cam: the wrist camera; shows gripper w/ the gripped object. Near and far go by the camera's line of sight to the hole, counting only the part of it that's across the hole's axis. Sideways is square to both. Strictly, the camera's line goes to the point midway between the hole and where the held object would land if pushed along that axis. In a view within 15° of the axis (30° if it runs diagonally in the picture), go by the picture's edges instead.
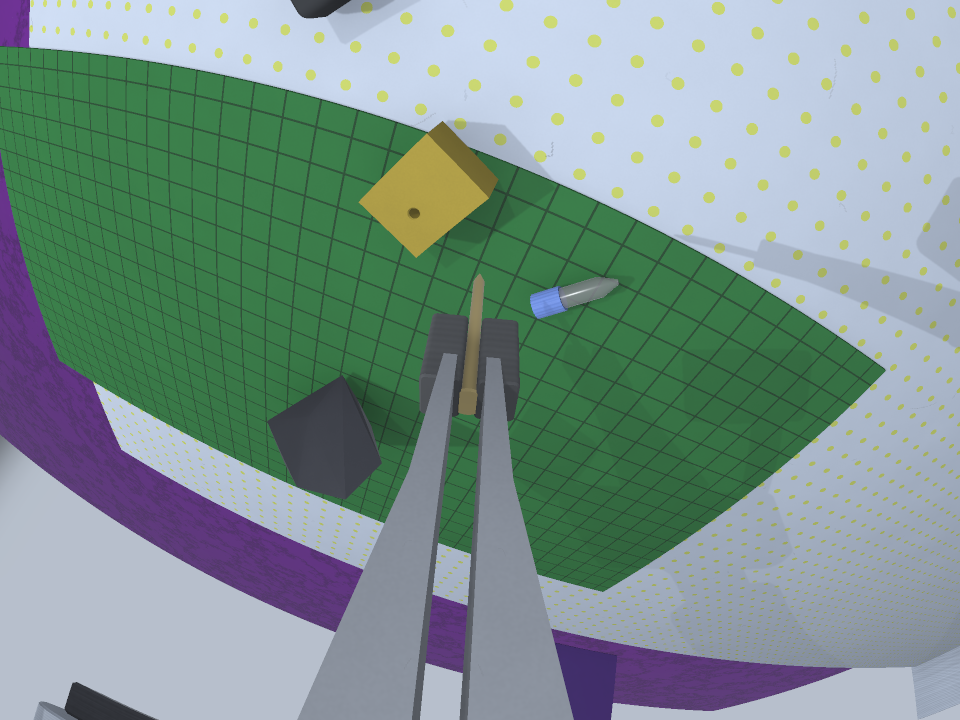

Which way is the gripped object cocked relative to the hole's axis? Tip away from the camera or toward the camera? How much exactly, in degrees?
away, 5.2°
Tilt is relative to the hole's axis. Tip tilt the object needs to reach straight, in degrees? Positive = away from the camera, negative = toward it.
-5.2°
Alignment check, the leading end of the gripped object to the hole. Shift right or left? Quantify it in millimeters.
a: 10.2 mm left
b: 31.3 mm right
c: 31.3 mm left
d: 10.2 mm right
c
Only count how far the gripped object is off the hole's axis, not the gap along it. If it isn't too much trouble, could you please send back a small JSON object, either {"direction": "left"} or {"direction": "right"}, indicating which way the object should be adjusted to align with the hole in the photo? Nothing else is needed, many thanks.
{"direction": "left"}
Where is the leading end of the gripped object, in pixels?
(479, 274)
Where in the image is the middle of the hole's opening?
(414, 214)
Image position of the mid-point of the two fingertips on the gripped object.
(473, 335)
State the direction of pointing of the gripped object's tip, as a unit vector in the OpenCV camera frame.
[0.05, -0.64, 0.77]
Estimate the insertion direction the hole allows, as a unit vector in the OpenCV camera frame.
[0.20, -0.65, 0.74]
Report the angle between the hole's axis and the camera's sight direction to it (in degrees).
30.2°
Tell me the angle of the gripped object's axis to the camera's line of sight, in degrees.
29.9°
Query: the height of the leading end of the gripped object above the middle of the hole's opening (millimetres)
40.1 mm
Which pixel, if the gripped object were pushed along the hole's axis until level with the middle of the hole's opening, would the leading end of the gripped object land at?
(499, 223)
